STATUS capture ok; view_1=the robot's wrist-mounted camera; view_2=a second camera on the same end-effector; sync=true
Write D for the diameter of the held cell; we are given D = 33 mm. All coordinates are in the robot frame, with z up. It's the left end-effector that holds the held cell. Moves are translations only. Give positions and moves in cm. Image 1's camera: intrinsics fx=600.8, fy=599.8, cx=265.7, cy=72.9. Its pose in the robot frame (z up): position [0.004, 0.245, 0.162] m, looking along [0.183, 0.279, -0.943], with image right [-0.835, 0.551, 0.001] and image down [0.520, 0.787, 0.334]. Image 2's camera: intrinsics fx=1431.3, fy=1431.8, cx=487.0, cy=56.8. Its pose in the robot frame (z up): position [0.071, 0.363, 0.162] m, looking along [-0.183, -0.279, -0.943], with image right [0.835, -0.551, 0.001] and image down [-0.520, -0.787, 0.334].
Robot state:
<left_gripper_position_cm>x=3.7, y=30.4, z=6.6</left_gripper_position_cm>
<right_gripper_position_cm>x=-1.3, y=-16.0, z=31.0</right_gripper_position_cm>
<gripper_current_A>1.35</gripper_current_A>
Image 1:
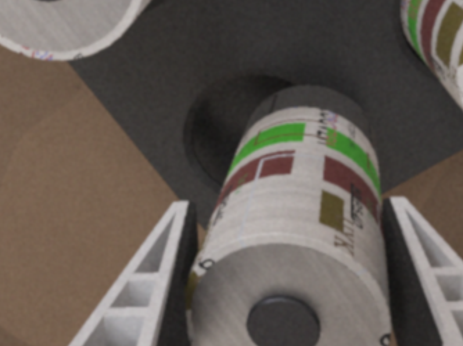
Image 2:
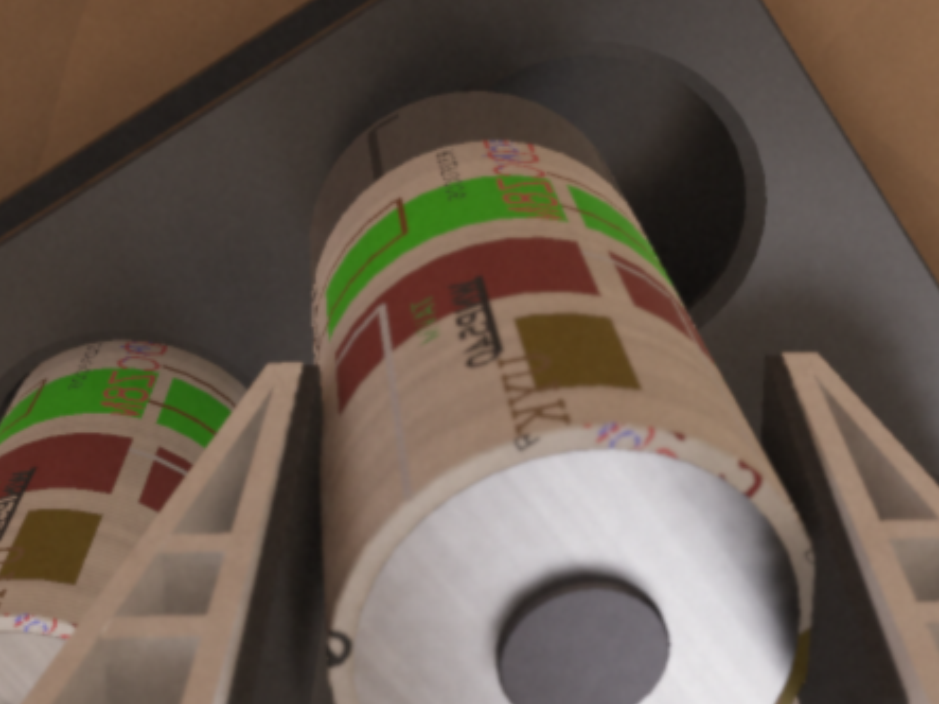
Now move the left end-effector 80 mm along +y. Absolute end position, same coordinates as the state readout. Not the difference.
x=3.7, y=38.4, z=6.6
